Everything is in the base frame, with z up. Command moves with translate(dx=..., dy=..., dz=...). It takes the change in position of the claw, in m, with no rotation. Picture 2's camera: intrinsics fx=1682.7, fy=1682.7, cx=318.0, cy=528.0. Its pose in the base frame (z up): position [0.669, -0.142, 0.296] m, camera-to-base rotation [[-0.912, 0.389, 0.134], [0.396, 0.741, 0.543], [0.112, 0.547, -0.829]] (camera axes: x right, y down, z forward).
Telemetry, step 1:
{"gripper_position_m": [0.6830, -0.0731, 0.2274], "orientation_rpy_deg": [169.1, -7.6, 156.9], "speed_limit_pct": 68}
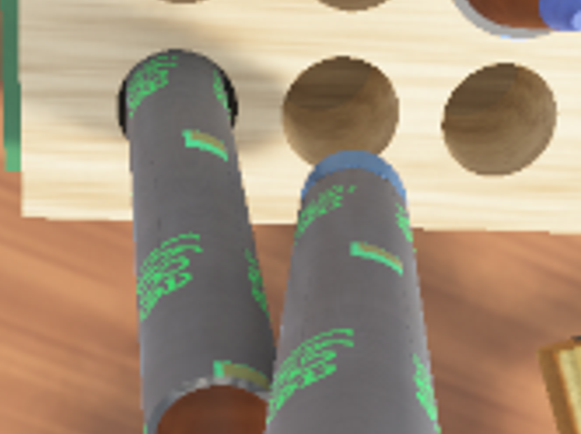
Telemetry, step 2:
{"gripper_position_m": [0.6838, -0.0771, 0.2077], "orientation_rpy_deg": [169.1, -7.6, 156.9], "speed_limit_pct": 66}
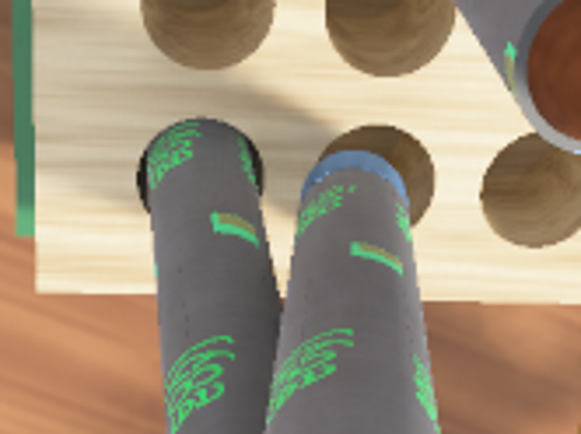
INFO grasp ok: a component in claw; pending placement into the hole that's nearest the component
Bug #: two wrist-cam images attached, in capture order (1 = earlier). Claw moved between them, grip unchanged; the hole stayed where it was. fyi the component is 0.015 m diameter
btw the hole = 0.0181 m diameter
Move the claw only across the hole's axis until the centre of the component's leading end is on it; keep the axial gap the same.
translate(dx=-0.0034, dy=0.0011, dz=0.0000)
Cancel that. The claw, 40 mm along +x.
translate(dx=0.0400, dy=0.0000, dz=0.0000)
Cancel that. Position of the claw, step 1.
[0.6830, -0.0731, 0.2274]
